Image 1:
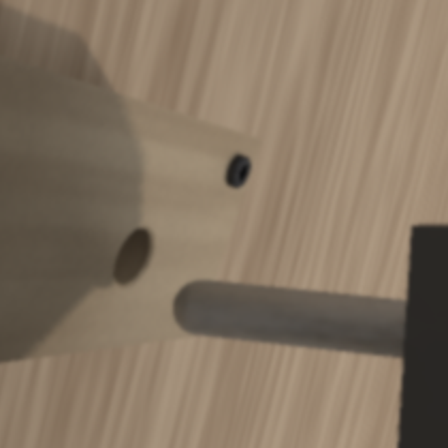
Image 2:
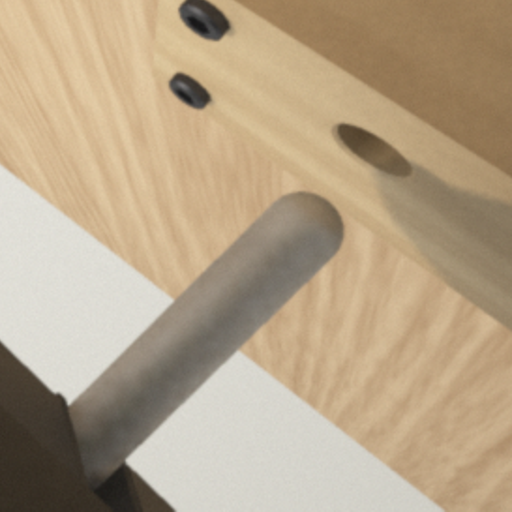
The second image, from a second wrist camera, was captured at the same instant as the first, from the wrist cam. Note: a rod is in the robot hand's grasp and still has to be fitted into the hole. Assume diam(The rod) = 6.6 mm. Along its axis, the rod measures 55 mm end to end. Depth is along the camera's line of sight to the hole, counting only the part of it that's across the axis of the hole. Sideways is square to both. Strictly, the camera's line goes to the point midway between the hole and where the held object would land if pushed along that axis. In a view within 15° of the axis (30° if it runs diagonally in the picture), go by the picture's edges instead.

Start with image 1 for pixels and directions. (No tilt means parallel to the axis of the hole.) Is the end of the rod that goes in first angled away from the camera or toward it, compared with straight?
toward
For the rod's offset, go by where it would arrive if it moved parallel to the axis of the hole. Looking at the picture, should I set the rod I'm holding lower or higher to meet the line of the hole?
higher
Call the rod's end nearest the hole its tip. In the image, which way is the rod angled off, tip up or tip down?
Tip down
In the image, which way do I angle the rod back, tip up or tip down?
Tip up
